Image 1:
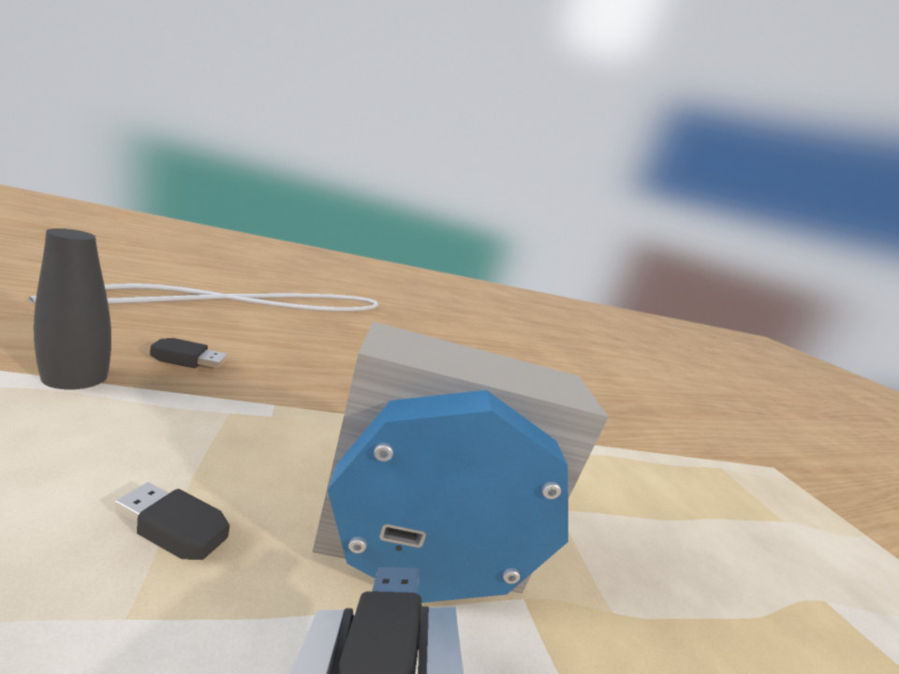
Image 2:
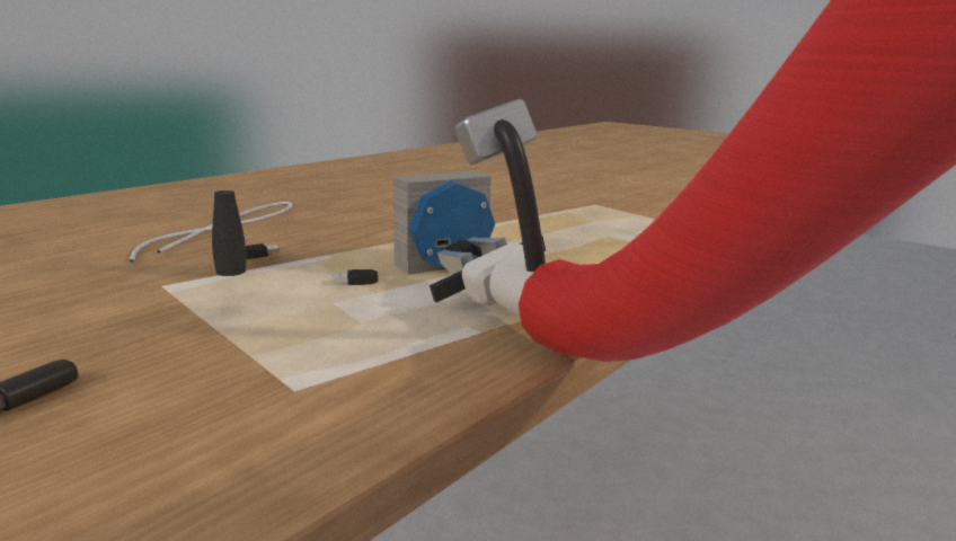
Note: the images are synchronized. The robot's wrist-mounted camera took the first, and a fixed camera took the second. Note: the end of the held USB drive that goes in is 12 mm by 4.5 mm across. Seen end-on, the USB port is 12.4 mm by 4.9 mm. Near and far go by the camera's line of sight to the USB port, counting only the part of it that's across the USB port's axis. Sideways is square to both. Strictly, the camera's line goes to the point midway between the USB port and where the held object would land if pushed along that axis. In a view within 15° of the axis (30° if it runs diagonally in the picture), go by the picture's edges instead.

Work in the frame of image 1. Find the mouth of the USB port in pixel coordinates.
[402, 536]
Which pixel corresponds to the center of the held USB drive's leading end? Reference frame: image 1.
[398, 573]
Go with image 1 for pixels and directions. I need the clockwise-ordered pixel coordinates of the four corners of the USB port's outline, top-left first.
[385, 526], [423, 534], [419, 545], [382, 537]
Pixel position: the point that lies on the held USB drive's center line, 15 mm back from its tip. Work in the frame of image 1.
[389, 616]
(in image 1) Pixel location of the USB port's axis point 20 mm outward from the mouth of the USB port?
[397, 592]
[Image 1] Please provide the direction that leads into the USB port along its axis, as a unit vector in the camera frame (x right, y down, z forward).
[-0.02, -0.36, 0.93]
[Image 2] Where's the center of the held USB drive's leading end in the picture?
[450, 246]
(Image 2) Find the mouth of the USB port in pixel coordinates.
[443, 242]
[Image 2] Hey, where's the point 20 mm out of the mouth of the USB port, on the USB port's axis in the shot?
[453, 248]
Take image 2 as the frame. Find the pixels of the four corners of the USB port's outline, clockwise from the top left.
[436, 240], [449, 239], [449, 244], [436, 246]
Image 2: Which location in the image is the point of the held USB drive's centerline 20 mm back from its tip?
[458, 249]
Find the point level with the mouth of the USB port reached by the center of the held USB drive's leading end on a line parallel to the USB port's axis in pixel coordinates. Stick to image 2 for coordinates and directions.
[443, 242]
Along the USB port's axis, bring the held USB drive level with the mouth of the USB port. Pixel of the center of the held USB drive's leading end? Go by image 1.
[402, 535]
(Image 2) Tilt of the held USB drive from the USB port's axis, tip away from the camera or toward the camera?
away
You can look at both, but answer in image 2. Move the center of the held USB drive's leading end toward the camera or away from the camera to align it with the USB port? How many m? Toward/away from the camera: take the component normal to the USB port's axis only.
0.000 m
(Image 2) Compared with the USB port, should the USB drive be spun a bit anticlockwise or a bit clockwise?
clockwise
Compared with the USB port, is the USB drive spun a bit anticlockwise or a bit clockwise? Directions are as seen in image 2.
anticlockwise
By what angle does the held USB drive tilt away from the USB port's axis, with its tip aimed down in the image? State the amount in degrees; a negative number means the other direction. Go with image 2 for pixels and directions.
4
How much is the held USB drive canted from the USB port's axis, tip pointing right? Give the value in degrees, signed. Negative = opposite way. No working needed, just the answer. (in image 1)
5
